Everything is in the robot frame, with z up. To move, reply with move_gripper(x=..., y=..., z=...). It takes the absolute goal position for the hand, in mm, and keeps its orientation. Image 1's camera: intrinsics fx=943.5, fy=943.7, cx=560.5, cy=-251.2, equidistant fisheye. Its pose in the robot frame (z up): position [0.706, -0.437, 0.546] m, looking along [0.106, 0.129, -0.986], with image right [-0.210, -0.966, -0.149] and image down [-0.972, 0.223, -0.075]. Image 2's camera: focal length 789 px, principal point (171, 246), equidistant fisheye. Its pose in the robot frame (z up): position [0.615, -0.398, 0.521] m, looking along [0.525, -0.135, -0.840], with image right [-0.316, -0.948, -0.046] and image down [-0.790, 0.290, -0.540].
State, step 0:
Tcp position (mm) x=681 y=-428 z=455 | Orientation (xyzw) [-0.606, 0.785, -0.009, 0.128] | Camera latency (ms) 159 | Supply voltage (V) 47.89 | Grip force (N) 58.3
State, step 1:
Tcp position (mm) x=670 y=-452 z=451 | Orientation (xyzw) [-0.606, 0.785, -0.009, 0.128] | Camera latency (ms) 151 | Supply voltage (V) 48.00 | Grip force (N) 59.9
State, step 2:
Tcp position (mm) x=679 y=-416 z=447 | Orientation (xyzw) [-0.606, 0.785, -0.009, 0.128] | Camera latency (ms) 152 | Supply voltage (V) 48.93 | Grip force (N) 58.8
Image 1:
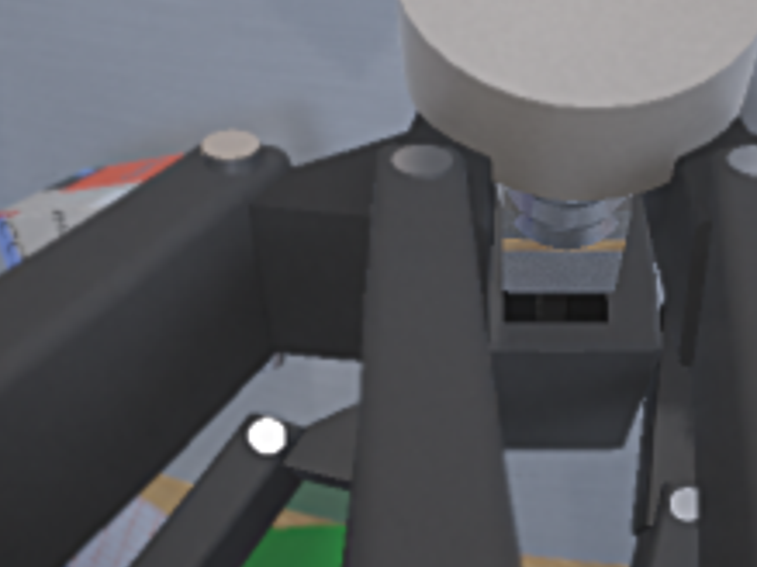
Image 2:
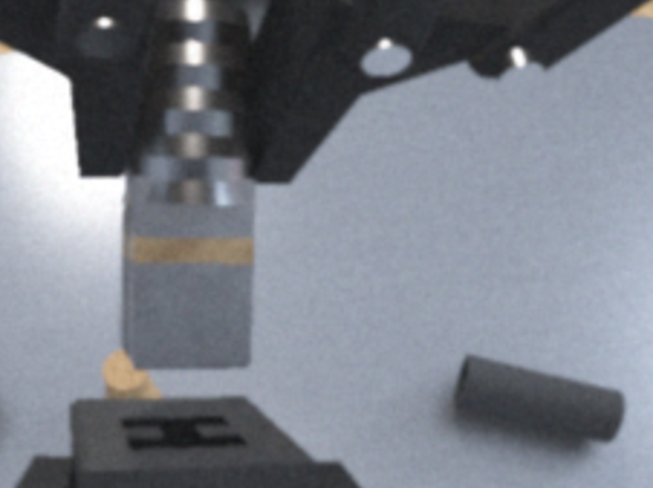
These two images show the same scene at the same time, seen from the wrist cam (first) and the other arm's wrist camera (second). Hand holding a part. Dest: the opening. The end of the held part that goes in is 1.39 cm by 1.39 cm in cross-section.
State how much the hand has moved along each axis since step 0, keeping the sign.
x=-2 y=12 z=-8
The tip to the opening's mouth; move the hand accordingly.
move_gripper(x=672, y=-413, z=442)
